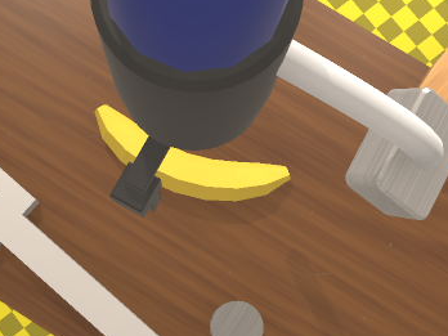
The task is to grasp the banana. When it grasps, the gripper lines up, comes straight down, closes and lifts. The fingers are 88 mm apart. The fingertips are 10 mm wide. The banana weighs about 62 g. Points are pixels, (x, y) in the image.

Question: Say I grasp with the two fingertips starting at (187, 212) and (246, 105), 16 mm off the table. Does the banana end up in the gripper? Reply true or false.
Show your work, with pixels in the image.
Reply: Way in: clear.
The fingers overlap it by 10 mm from their tips.
They meet a corner or a slope.
That's too steep for friction to hold.
Answer: false
